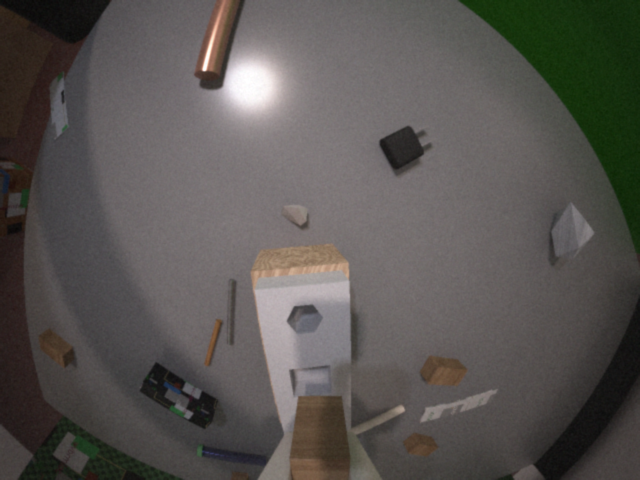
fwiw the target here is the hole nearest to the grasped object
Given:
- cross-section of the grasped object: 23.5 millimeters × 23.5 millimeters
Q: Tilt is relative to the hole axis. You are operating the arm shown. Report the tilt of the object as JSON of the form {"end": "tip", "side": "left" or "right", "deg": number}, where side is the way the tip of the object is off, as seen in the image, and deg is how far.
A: {"end": "tip", "side": "right", "deg": 6}
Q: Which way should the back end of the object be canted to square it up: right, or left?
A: It should be canted right.
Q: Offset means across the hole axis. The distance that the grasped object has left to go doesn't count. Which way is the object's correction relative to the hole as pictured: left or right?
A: Left
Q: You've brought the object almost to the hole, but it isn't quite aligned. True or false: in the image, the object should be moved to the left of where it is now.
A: True
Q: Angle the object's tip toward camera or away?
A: toward
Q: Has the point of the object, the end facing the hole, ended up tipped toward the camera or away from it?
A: Away from it
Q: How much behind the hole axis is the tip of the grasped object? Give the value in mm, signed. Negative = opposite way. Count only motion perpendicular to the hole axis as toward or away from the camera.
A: 0.9
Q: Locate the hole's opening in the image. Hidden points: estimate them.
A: (311, 382)
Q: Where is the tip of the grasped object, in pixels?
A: (320, 411)
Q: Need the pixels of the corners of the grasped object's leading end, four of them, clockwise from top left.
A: (299, 396), (340, 396), (339, 425), (300, 425)
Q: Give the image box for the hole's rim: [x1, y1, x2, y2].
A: [288, 364, 332, 397]
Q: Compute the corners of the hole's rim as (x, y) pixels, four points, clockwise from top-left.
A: (288, 369), (330, 364), (332, 393), (293, 397)
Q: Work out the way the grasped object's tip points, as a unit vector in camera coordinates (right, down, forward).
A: [0.00, 0.00, 1.00]
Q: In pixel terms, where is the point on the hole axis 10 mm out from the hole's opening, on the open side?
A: (312, 392)
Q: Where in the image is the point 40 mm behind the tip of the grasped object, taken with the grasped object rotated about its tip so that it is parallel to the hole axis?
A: (330, 470)
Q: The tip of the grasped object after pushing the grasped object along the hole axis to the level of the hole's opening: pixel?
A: (315, 382)
